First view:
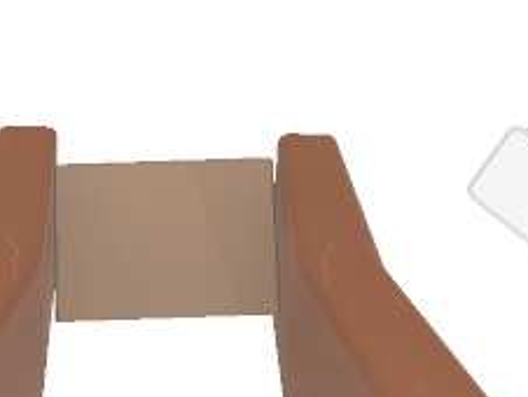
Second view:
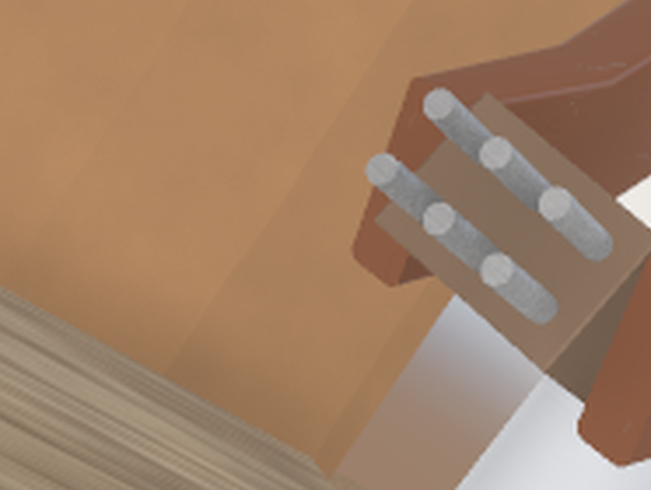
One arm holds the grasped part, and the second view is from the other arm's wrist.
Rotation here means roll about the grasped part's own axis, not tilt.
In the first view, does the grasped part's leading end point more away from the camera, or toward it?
away

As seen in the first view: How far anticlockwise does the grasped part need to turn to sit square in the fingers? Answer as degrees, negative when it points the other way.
-3

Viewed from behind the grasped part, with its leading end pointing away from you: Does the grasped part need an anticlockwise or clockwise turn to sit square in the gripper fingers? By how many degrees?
3 degrees clockwise

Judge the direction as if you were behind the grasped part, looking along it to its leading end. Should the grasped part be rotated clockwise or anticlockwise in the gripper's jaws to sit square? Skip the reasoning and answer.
clockwise
